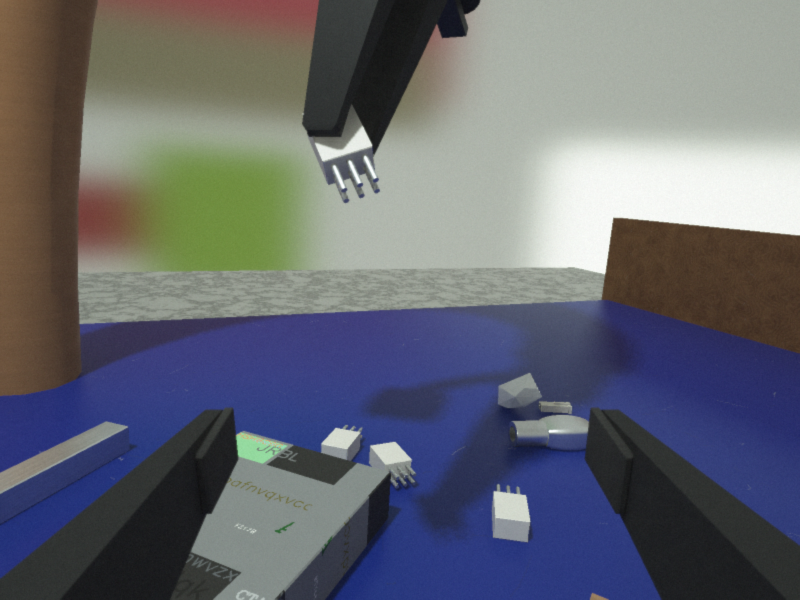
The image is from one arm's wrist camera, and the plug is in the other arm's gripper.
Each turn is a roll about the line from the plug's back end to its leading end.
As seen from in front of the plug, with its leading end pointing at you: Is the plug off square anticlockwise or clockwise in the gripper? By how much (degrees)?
20 degrees clockwise
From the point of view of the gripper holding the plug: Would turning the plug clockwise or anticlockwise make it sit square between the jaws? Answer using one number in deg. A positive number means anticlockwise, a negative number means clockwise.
-20
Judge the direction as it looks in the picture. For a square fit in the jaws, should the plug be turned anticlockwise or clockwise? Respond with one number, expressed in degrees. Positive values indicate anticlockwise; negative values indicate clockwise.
20
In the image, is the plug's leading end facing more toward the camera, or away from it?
Toward
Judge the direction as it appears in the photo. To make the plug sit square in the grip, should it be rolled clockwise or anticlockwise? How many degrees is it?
20 degrees anticlockwise
